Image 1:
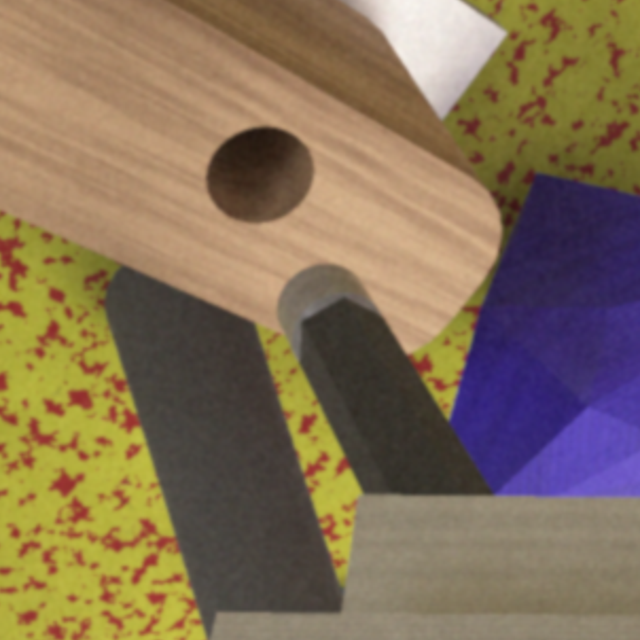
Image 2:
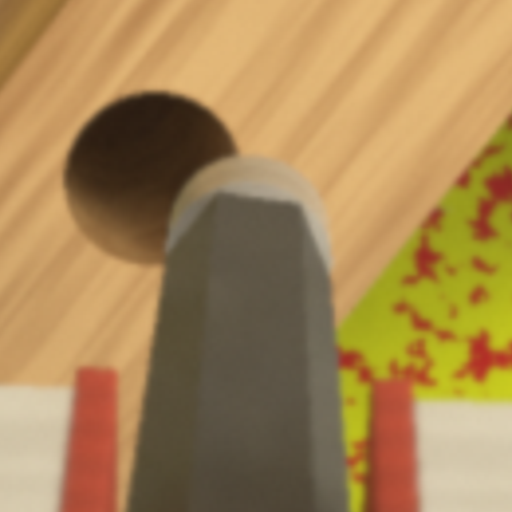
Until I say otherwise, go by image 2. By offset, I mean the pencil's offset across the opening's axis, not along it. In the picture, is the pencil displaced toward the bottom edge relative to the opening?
No
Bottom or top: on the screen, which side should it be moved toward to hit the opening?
bottom
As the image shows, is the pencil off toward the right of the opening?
Yes
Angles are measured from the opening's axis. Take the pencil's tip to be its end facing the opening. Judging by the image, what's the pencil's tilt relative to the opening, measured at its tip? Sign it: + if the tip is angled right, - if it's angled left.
8°
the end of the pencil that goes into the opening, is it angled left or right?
right
